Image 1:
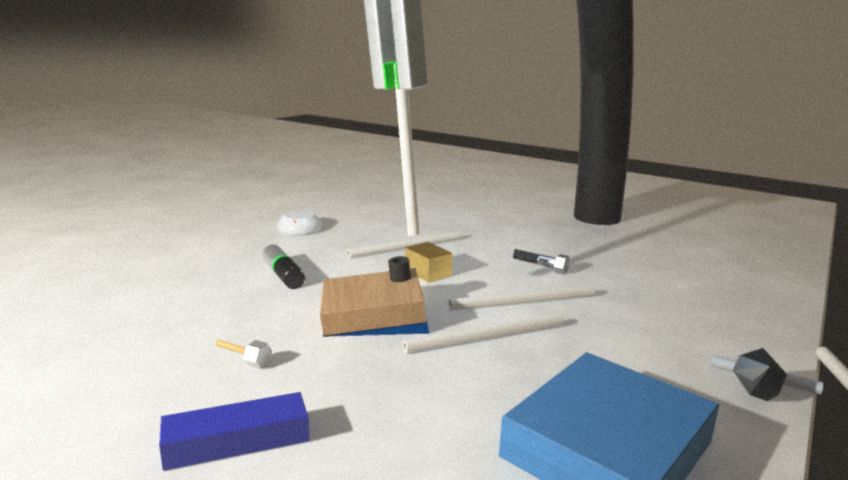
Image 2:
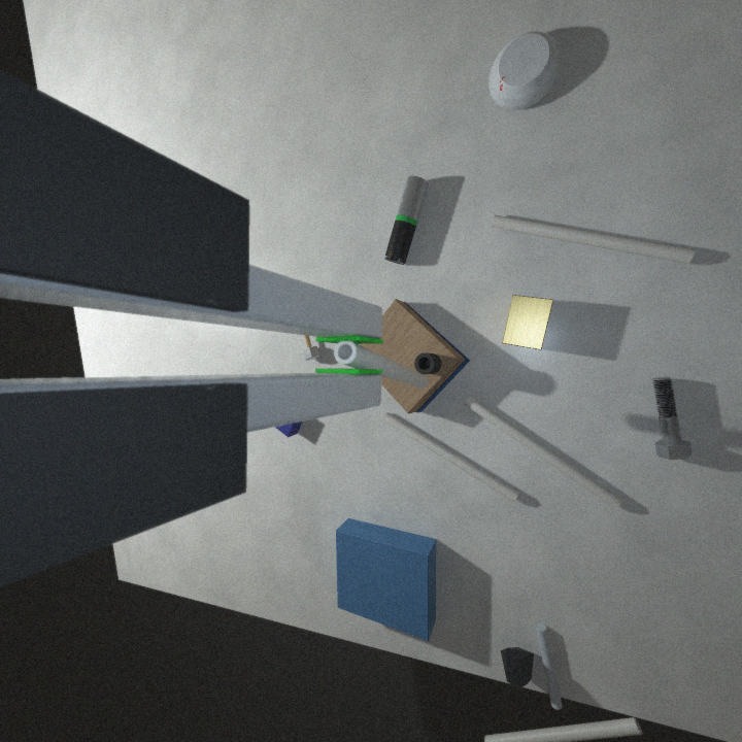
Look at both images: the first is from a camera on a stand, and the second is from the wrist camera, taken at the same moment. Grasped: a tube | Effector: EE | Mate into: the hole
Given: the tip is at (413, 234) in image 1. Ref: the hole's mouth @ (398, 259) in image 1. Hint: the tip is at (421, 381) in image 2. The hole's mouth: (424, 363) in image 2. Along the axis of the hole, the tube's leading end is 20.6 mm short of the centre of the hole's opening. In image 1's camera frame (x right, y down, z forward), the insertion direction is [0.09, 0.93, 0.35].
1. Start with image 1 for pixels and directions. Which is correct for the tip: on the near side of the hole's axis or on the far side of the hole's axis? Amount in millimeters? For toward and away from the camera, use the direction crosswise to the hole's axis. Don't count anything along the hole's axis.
near side, 4 mm
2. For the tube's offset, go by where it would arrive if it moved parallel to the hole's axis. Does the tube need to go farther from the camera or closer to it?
Farther from the camera, by 4 mm.
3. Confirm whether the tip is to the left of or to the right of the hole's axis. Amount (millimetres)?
right, 13 mm
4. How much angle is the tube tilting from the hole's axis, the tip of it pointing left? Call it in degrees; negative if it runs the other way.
1
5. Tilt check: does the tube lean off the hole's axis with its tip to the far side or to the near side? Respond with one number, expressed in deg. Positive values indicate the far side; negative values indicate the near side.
-12
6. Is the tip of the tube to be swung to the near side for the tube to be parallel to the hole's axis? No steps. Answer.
no
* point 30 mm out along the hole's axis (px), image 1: (394, 222)
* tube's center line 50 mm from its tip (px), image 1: (408, 167)
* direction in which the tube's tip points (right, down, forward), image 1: [0.08, 0.99, 0.15]
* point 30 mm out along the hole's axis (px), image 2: (407, 363)
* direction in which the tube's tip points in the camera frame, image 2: [0.35, 0.11, 0.93]
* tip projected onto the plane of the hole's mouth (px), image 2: (432, 380)
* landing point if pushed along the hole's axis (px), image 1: (416, 260)
